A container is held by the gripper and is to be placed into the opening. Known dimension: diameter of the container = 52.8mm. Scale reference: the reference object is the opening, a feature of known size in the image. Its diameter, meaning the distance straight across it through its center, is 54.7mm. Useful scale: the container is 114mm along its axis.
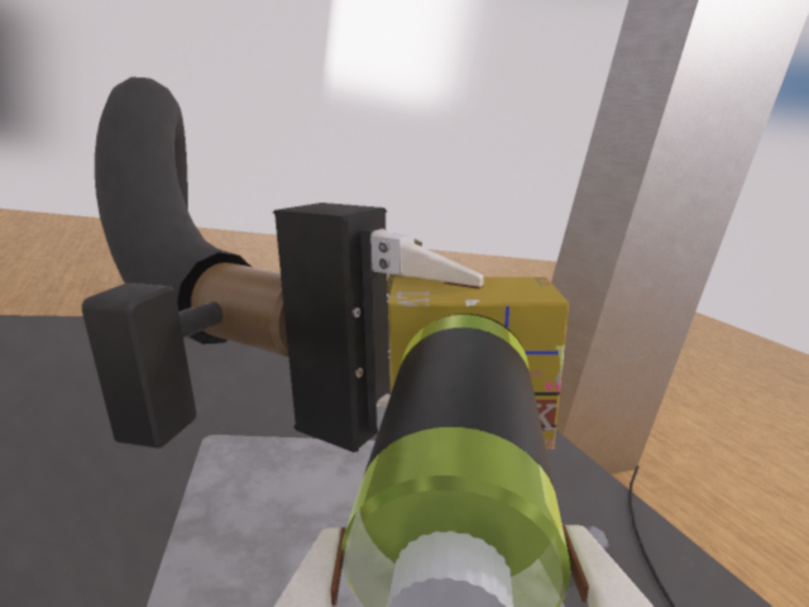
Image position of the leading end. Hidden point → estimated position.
x=464, y=372
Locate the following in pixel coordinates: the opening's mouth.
x=464, y=372
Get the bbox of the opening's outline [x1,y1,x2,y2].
[402, 314, 527, 426]
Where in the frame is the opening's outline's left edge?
x=403, y=382
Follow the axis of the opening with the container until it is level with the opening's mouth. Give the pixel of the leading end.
x=463, y=364
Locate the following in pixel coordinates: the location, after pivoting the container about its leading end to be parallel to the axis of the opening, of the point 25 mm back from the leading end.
x=469, y=401
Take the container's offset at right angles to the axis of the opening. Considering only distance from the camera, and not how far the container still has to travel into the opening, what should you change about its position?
Move it farther from the camera
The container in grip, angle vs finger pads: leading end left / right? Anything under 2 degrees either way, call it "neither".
Right
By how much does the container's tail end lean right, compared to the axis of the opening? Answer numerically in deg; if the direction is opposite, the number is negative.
-6
